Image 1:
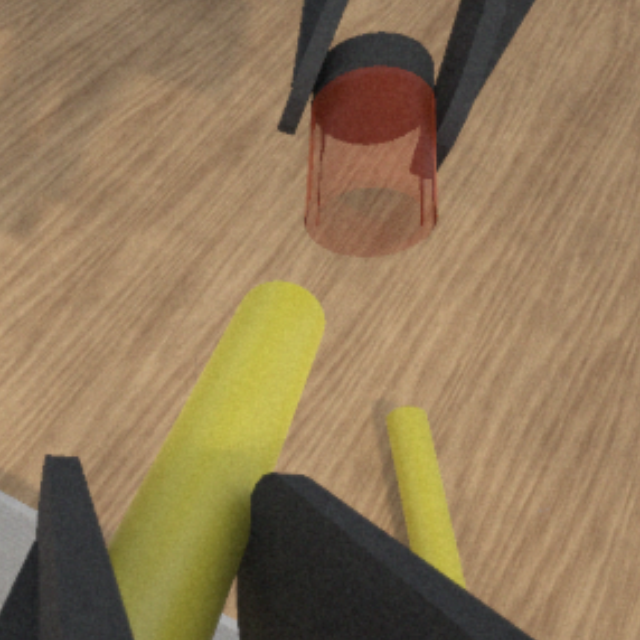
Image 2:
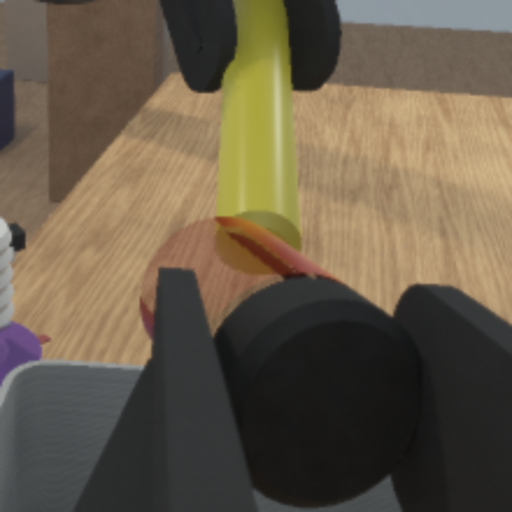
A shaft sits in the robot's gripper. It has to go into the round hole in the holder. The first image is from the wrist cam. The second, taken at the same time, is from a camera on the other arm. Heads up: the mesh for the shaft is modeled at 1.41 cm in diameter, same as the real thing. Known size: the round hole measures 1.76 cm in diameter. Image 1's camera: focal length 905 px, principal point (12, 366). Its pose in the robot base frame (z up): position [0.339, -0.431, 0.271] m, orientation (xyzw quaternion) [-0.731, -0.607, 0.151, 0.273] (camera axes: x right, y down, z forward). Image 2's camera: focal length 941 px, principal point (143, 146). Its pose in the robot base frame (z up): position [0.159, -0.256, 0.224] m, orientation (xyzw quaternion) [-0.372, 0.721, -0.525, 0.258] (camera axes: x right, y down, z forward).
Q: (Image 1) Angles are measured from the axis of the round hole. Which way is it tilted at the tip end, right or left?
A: right
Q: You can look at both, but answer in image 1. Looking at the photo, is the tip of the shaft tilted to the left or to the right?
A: To the right.
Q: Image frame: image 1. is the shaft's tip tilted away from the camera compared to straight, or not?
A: yes
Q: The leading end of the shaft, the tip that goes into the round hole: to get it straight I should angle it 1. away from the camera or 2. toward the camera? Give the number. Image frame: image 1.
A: 2
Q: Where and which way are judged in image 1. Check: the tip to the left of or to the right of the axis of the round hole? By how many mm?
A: 13.3 mm left
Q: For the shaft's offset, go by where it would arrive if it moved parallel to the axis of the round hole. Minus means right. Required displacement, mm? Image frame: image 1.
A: -13.3 mm
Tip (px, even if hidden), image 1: (282, 315)
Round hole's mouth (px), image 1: (369, 220)
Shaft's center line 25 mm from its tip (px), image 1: (248, 390)
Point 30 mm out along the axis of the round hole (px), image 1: (366, 368)
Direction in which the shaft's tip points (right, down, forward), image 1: [0.43, -0.48, 0.77]
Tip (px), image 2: (258, 251)
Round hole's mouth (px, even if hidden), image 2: (218, 295)
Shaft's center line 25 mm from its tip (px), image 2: (257, 160)
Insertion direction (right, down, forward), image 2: [0.23, 0.16, -0.96]
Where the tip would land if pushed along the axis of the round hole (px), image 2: (314, 294)
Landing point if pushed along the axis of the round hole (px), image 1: (290, 208)
